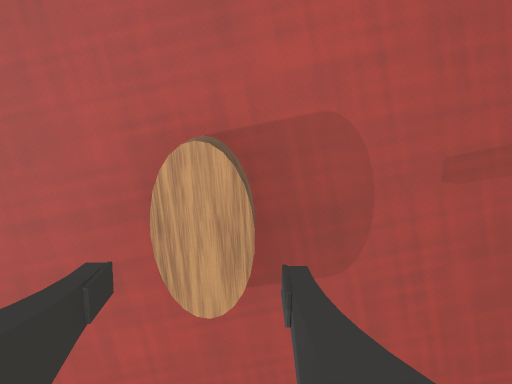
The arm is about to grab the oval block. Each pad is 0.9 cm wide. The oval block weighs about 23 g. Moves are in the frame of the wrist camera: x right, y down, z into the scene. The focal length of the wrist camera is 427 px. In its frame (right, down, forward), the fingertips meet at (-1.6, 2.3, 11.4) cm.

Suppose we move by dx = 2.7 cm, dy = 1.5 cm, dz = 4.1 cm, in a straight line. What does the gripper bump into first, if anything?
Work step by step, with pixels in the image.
Path of the gripper's tip: (197, 278) to (287, 297)
Height above the table: 5.4 cm to 1.7 cm
After 4.4 cm, a finger hits the oval block at (212, 283).
Answer: The oval block

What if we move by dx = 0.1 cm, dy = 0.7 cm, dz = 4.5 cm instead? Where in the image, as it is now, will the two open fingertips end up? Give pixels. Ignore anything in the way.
(156, 270) and (276, 272)

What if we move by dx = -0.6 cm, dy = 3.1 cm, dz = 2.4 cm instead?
(120, 356) and (258, 359)

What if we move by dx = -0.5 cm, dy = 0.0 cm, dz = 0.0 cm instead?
(94, 276) and (263, 279)

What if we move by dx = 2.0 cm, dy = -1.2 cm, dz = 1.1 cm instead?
(194, 227) and (348, 230)

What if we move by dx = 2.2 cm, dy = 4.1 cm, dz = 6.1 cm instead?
(215, 347) and (325, 349)

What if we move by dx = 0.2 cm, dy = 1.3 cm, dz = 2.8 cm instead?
(147, 300) and (281, 302)
